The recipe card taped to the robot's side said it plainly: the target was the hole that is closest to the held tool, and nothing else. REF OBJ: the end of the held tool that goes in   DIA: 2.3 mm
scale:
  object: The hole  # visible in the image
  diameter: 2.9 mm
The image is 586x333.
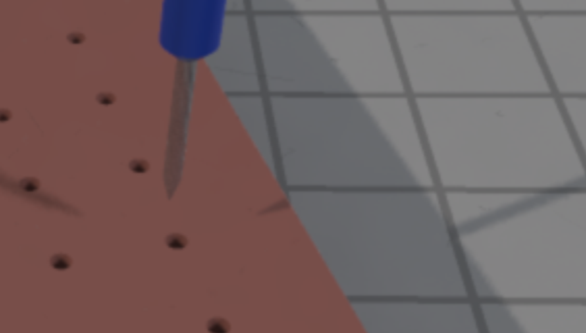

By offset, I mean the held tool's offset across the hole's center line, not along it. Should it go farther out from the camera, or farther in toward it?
Farther out from the camera, 2 mm.
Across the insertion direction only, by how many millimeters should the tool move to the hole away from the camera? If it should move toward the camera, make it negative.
+2 mm
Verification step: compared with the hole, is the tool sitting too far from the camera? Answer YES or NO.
NO
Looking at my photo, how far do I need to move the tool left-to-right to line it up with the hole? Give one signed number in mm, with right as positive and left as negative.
+1 mm
